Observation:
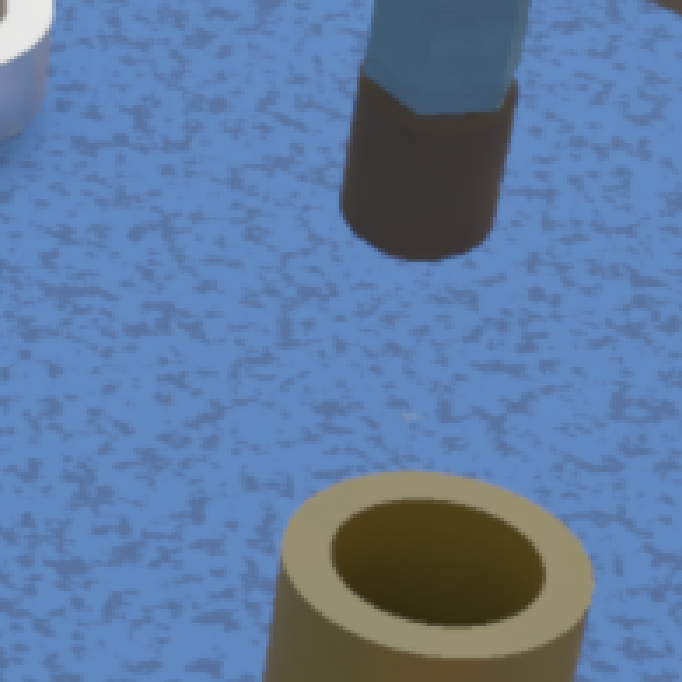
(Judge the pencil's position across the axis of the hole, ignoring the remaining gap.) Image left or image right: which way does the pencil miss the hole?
Image left

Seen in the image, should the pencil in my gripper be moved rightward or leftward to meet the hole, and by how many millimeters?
Rightward, 4 mm

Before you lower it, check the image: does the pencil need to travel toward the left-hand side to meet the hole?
No

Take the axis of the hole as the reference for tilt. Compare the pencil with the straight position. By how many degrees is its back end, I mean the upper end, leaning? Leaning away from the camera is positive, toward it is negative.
-9°
